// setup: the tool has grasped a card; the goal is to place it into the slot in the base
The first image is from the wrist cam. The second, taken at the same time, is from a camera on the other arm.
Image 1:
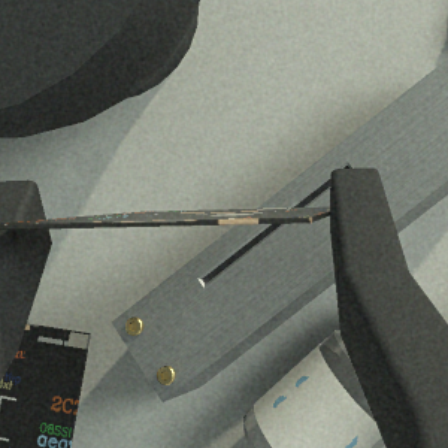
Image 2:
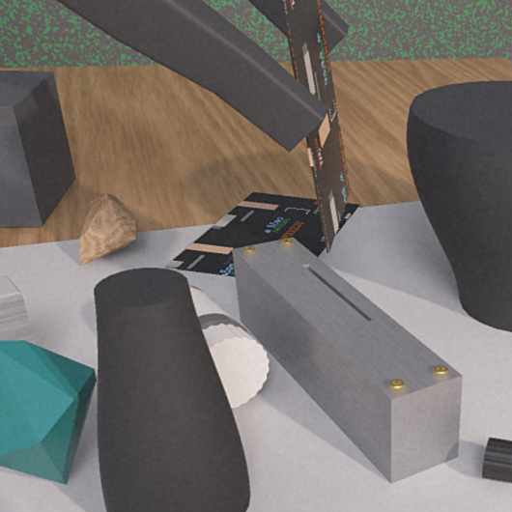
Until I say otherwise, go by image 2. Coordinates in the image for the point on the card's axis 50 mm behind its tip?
[317, 88]

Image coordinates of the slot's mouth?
[337, 290]

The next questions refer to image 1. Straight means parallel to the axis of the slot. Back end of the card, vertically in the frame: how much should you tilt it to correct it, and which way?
6.3°, up

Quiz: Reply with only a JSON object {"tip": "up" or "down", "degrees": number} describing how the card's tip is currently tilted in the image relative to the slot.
{"tip": "up", "degrees": 6.3}

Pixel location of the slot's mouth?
[275, 224]

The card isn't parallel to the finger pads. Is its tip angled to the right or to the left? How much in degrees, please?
right, 7.9 degrees

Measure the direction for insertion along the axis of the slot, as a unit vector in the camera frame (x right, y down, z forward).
[0.17, 0.19, 0.97]

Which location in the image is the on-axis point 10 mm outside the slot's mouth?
[267, 222]

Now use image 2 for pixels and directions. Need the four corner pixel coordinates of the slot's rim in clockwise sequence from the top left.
[305, 265], [309, 265], [372, 318], [368, 319]

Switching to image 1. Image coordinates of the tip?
[242, 210]

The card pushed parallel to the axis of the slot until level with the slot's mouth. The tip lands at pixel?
[268, 219]

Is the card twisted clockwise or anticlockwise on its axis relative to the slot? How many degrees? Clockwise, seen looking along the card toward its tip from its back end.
clockwise, 36.4 degrees

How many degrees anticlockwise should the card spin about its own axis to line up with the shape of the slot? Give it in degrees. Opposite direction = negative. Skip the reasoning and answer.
36.4

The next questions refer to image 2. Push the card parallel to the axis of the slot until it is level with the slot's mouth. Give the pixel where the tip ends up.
[342, 288]

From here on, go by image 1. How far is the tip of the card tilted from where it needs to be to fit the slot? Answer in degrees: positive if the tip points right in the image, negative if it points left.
-4.1°

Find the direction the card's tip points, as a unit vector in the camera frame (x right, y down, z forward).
[0.10, 0.08, 0.99]

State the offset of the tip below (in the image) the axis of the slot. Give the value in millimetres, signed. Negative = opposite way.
-1.6

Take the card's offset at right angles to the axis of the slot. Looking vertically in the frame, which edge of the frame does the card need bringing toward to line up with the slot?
The bottom edge

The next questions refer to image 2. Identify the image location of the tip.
[339, 220]

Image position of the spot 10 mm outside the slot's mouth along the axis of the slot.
[336, 268]

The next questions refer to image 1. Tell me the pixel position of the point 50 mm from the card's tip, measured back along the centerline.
[195, 216]

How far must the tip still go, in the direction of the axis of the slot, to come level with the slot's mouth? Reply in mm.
29.4 mm

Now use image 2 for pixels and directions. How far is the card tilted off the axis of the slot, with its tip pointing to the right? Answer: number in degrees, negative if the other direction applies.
6.9

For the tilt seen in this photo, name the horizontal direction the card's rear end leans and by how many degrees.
Left, 6.9°

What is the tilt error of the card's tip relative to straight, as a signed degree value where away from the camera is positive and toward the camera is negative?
+2.9°

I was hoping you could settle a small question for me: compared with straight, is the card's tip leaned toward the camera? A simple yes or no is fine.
No
